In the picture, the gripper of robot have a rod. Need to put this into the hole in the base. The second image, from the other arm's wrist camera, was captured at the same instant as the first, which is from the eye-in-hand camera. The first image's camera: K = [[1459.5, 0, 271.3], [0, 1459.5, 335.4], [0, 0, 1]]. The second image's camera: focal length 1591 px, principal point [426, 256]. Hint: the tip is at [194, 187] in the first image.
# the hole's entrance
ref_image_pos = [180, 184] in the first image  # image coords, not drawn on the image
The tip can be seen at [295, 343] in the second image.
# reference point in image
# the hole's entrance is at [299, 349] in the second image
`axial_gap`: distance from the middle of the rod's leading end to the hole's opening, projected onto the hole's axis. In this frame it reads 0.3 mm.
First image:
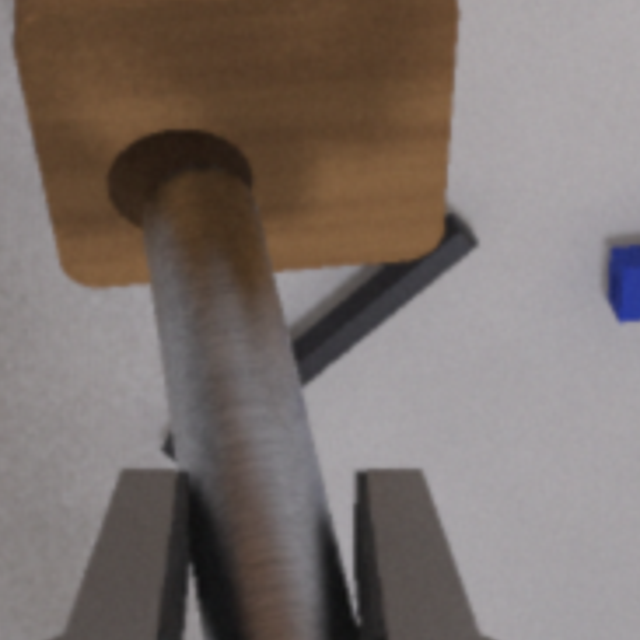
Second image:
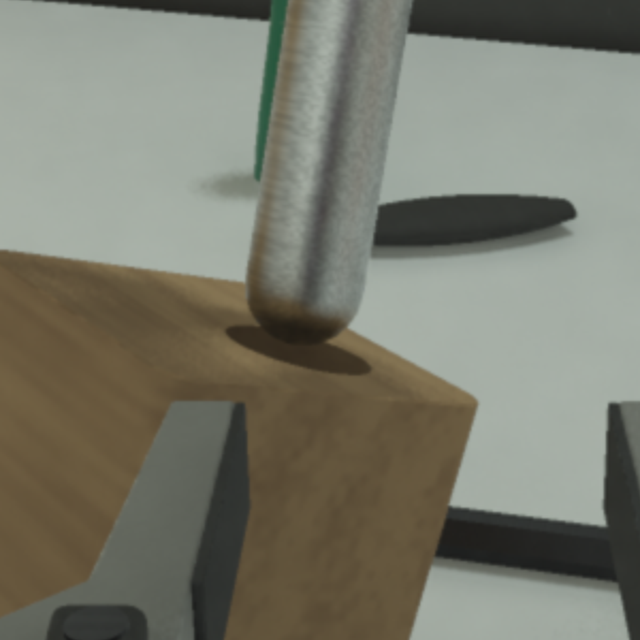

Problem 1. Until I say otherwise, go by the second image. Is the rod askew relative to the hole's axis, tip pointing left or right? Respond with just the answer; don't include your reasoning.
right
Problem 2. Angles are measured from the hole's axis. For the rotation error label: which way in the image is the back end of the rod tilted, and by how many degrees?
Left, 6°
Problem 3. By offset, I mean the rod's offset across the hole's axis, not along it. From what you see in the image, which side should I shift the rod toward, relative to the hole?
The right
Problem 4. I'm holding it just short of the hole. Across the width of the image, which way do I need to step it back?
To the right.
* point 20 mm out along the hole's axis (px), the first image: [187, 297]
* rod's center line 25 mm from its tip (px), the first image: [219, 319]
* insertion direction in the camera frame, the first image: [-0.09, -0.76, 0.65]
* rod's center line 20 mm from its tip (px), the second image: [320, 188]
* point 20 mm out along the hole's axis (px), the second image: [341, 197]
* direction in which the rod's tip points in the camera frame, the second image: [-0.17, 0.98, 0.12]
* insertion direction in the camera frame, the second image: [-0.27, 0.95, 0.13]
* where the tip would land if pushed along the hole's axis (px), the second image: [294, 345]
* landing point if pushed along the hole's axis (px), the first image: [194, 186]
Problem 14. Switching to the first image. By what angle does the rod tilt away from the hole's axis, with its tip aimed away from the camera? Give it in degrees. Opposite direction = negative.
5
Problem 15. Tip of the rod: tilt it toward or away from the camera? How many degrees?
Toward, 5°
